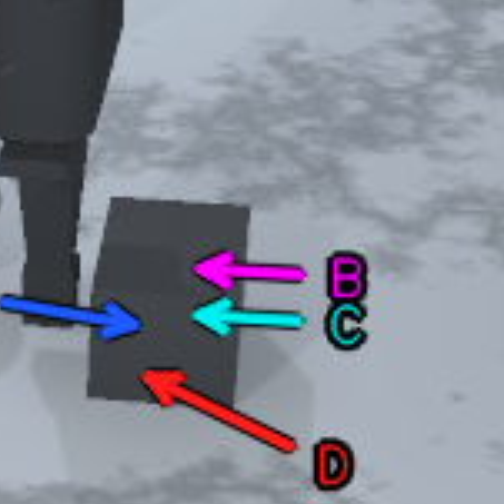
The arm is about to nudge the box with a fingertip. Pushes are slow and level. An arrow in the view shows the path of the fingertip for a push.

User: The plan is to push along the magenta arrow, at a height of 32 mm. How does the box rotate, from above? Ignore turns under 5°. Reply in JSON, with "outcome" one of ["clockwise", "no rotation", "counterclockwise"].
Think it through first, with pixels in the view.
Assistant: The push goes from (299, 274) to (200, 268).
In the view, it goes mostly left.
The center of mass is at (170, 299). Projected to the push's height, it's at (172, 266).
The push's line passes through the center of mass.
Pushing left, through the center of mass, slides it with almost no turn.
Answer: {"outcome": "no rotation"}
